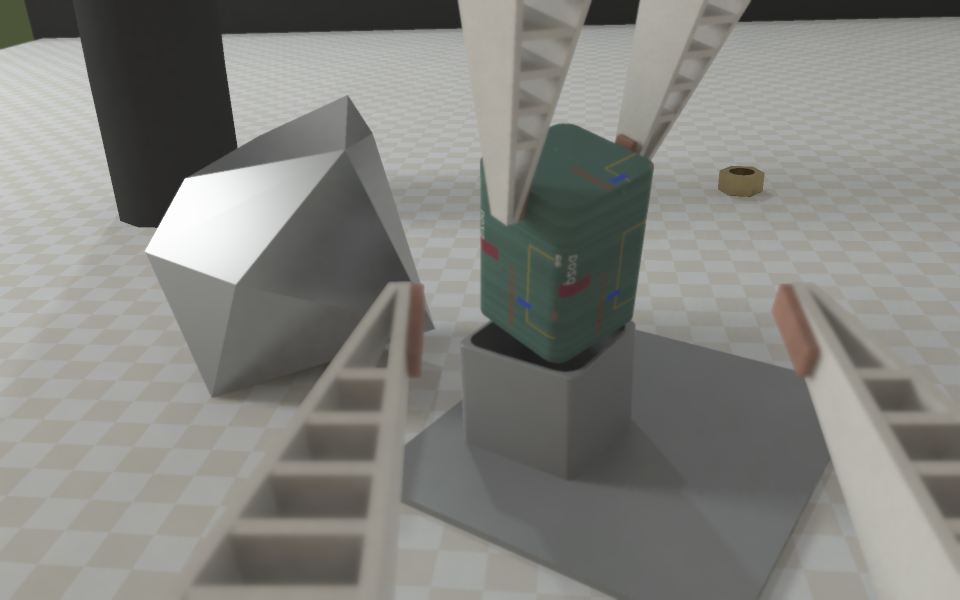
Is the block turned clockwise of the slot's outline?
Yes.
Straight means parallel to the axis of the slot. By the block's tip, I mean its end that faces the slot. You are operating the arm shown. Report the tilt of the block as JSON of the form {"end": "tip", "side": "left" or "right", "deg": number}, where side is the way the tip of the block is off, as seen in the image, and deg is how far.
{"end": "tip", "side": "left", "deg": 2.8}
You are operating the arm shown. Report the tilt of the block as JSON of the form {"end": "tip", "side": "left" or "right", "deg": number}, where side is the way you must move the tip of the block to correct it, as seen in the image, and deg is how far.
{"end": "tip", "side": "right", "deg": 2.8}
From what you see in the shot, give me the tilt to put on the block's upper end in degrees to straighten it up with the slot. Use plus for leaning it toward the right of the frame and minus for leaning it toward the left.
-2.8°
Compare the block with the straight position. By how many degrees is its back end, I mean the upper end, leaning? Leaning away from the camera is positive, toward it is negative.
-12.6°
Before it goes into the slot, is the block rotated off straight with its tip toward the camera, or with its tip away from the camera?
It's rotated with its tip away from the camera.
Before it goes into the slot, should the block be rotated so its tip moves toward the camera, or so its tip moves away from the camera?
It should be rotated so its tip moves toward the camera.
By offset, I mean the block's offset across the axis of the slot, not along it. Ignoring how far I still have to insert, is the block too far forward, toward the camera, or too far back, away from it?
It's too far back.
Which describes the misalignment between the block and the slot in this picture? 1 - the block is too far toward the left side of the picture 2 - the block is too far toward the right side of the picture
2
